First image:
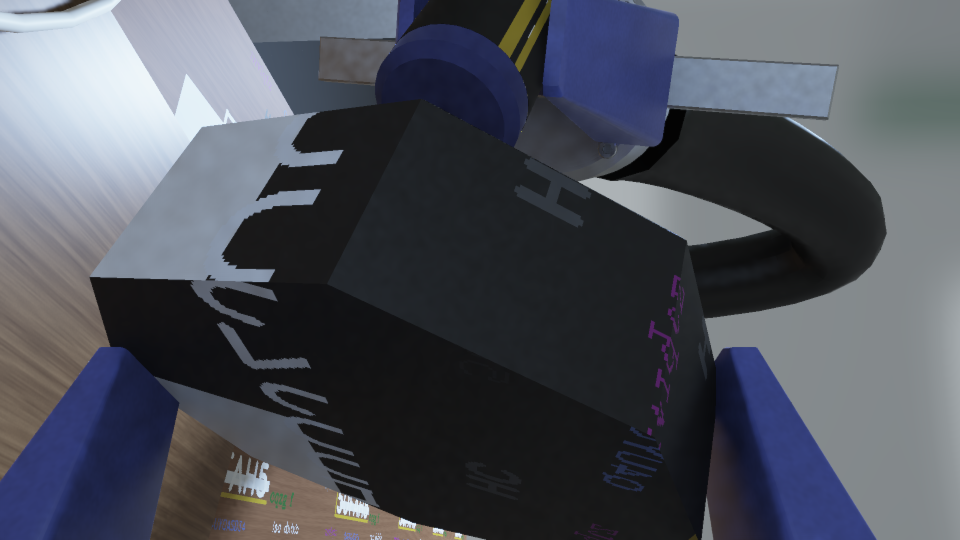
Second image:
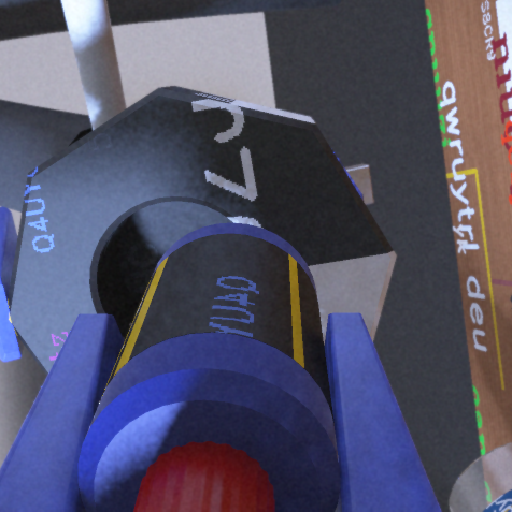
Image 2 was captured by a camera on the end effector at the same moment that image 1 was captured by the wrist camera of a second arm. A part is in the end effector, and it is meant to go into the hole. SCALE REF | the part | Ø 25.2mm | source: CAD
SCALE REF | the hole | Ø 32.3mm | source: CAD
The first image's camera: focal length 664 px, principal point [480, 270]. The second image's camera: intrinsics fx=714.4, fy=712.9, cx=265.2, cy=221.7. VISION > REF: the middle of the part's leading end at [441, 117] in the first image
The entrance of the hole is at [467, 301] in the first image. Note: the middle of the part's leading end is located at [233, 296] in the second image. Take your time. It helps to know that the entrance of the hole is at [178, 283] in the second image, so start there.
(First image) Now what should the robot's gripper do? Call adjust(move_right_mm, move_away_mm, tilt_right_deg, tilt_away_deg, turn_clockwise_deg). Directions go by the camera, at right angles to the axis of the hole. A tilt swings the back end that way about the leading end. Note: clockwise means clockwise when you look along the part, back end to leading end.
adjust(14.2, 0.7, -3, -6, 0)
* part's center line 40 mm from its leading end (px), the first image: [511, 2]
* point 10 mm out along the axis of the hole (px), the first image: [487, 245]
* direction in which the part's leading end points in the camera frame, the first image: [-0.31, 0.72, -0.62]
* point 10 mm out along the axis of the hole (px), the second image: [170, 299]
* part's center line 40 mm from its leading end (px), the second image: [211, 466]
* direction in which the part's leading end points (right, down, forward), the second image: [0.01, -0.32, 0.95]
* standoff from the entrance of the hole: 29.1 mm
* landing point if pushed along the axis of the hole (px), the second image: [242, 250]
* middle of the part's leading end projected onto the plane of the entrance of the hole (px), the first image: [374, 259]

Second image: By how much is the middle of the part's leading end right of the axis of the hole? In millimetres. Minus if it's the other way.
9.7

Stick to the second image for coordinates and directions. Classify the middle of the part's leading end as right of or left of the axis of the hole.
right
